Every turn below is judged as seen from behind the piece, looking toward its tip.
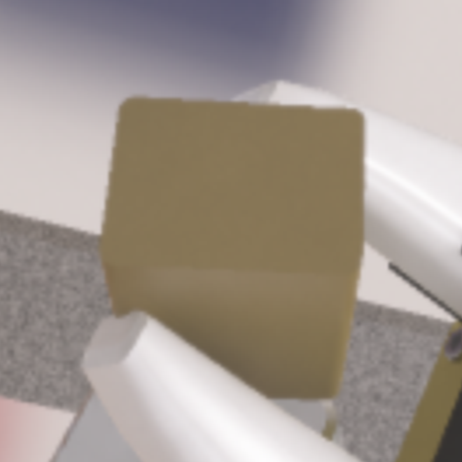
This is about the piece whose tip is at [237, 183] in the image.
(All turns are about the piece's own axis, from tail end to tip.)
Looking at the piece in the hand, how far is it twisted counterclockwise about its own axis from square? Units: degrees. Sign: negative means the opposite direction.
-22
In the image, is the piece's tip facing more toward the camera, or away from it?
toward
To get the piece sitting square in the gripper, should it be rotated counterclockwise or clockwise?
counterclockwise
